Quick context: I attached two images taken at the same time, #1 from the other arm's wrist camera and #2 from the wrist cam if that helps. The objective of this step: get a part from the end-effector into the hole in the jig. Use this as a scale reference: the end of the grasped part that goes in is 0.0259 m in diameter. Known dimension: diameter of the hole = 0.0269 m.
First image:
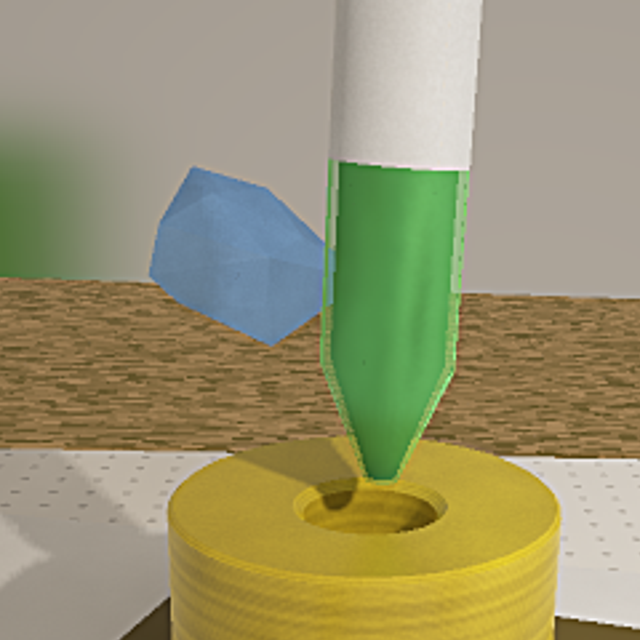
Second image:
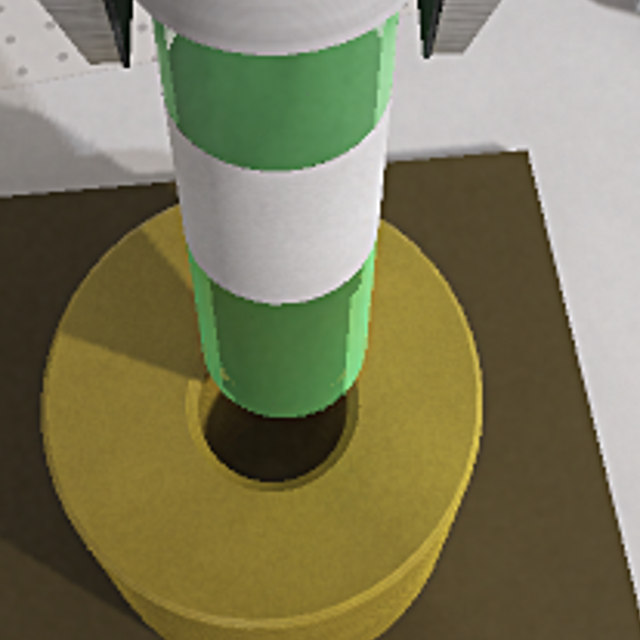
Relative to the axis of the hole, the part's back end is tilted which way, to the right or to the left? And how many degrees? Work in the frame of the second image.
Right, 1°
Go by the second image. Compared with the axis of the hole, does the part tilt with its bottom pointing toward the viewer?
Yes
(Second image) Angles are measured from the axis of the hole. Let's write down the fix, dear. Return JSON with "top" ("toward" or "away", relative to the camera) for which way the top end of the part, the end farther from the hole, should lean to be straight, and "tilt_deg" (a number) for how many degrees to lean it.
{"top": "toward", "tilt_deg": 4}
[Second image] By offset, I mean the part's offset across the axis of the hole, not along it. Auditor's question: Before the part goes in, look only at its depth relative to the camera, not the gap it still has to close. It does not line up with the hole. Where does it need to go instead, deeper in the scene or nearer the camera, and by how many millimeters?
Deeper in the scene, 1 mm
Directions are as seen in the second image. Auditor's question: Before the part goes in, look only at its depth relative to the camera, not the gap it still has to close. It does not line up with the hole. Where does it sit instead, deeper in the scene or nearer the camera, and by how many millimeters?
Nearer the camera, 1 mm
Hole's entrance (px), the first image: [370, 504]
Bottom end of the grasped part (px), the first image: [380, 480]
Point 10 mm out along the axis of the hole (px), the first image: [371, 457]
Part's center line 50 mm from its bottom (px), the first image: [395, 225]
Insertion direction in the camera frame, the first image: [-0.06, 0.94, 0.33]
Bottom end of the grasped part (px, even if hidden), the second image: [285, 394]
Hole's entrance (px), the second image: [272, 400]
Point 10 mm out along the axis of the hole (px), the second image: [270, 381]
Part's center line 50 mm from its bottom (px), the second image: [282, 254]
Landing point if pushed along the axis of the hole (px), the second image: [286, 405]
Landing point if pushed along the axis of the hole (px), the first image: [380, 507]
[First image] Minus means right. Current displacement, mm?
-2 mm
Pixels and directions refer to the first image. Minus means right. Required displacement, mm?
2 mm
